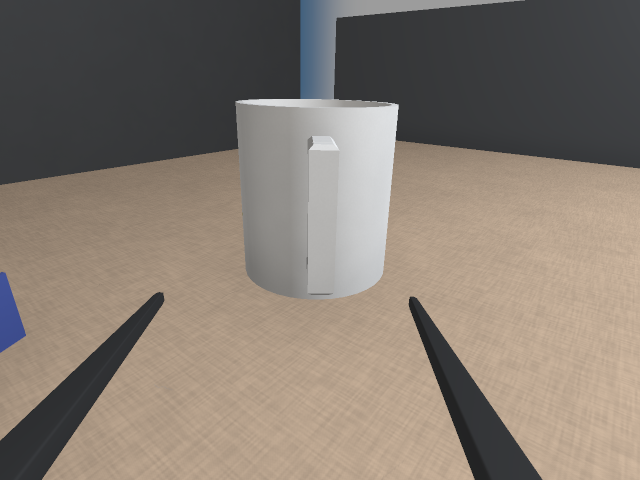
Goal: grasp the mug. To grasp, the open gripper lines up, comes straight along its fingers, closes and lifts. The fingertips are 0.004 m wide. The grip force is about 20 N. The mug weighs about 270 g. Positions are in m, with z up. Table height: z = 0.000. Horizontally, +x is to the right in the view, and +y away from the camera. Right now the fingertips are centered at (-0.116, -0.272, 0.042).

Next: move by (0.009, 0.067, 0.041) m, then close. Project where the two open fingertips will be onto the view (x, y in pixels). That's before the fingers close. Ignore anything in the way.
(227, 143) and (407, 146)

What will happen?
It's held firmly, and lifts cleanly.

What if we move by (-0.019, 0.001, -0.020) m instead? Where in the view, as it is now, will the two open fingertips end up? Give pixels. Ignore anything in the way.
(119, 343) and (350, 347)

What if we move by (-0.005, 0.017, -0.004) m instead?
(168, 282) and (383, 286)

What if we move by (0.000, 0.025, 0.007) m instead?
(185, 248) and (397, 252)

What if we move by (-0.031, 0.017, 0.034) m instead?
(78, 181) and (319, 186)

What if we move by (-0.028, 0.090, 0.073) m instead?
(154, 66) and (326, 69)

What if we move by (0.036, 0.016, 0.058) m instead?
(271, 113) and (531, 118)

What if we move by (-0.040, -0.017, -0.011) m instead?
(16, 353) and (285, 358)

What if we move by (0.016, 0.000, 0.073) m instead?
(185, 57) and (498, 64)
